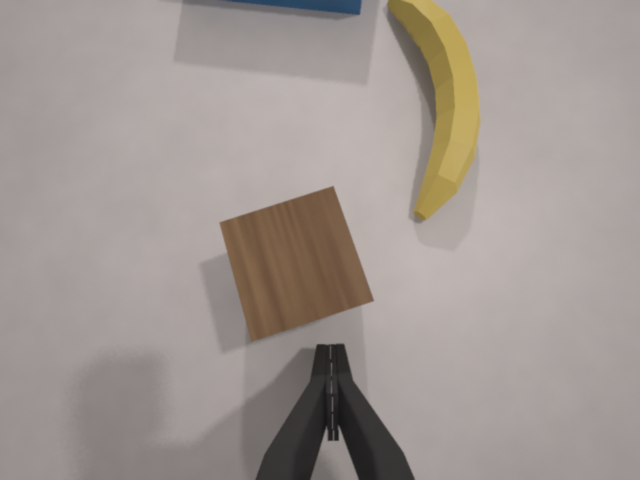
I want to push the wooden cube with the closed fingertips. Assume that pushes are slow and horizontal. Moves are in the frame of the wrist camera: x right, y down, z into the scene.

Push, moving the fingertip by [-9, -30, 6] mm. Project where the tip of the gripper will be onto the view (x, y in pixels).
[313, 304]

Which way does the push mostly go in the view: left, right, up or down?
up

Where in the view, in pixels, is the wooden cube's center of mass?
[300, 267]

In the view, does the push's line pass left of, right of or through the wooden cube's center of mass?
Through it

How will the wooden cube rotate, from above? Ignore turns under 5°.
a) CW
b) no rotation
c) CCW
b
